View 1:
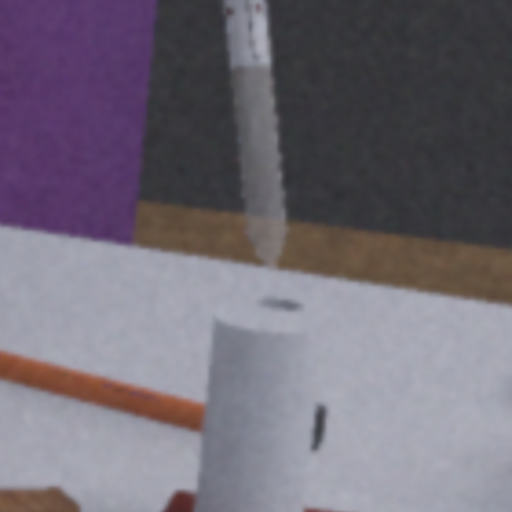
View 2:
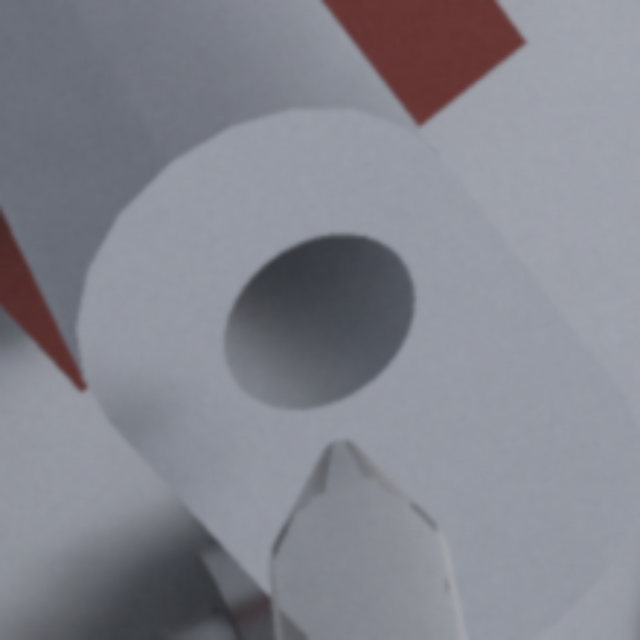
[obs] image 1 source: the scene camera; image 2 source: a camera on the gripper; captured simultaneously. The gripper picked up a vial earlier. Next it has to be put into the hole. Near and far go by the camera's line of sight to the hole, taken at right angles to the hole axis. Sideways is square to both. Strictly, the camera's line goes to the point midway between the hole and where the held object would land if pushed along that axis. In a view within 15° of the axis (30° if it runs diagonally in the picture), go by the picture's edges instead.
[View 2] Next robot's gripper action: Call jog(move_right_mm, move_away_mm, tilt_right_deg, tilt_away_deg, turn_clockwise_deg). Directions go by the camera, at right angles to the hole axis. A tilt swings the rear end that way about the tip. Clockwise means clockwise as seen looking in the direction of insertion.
jog(2.8, -0.9, 14, 9, 0)
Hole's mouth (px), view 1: [279, 304]
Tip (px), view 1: [270, 267]
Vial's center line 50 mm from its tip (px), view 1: [249, 53]
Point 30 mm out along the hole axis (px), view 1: [293, 178]
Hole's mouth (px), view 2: [320, 322]
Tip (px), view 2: [342, 458]
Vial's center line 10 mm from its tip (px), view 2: [363, 591]
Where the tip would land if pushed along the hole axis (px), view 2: [283, 360]
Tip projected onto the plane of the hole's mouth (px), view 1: [266, 303]
